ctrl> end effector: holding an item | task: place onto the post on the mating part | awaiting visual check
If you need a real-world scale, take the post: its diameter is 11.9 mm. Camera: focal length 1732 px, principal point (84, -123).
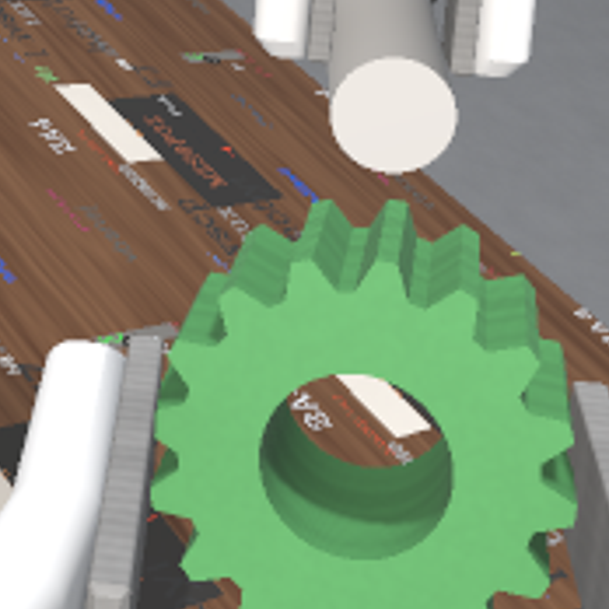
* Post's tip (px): (393, 115)
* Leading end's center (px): (369, 384)
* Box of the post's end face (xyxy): [330, 57, 456, 172]
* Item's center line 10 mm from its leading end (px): (359, 441)
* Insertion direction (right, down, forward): [0.11, -0.26, 0.96]
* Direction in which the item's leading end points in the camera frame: [0.23, -0.10, 0.97]
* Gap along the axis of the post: 44.0 mm
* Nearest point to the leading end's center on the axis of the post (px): (428, 360)
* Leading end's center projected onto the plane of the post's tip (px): (349, 135)
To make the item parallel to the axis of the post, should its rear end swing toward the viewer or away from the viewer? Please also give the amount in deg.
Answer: Away, 10 deg
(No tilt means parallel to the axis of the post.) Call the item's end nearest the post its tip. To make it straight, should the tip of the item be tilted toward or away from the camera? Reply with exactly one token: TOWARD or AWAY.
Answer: TOWARD
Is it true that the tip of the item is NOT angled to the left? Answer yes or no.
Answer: yes
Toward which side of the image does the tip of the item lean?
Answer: Right
